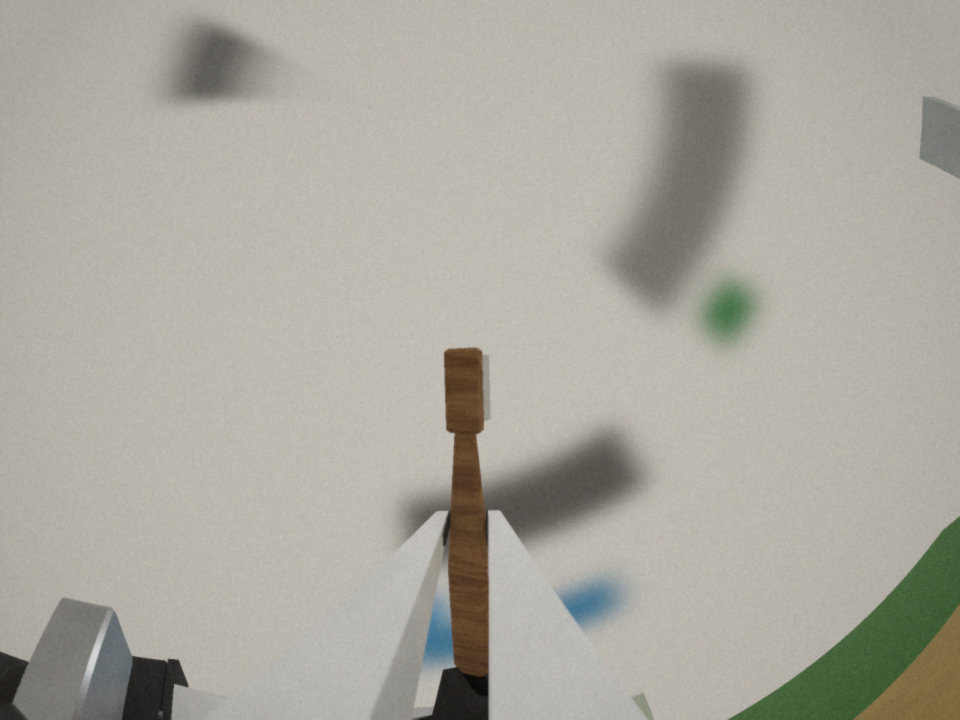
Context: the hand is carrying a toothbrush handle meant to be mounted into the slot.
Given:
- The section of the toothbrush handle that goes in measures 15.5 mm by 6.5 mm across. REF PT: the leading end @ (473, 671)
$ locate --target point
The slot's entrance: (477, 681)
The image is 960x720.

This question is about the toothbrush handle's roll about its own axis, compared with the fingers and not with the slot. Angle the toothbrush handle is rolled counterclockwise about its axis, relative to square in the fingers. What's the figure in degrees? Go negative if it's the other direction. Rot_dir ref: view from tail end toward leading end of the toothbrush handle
-20
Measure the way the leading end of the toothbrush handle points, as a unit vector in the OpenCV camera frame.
[0.03, 1.00, 0.00]
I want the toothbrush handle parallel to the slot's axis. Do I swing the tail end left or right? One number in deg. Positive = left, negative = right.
-12
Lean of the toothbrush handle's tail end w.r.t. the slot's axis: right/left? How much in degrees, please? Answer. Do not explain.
left, 12°
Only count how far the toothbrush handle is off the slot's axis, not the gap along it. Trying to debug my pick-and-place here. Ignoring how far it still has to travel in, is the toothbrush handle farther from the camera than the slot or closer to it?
Farther
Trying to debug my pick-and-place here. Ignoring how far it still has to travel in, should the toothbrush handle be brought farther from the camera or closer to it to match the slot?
Closer
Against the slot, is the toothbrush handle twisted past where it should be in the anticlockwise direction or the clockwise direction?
anticlockwise
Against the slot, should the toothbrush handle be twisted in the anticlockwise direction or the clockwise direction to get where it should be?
clockwise
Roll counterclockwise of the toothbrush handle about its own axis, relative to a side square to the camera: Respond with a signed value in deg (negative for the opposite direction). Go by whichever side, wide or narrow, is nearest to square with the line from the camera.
-23
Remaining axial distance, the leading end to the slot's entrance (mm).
1.2 mm
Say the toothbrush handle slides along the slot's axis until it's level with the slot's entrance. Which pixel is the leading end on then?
(473, 673)
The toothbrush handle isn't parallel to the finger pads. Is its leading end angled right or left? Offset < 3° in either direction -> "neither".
neither
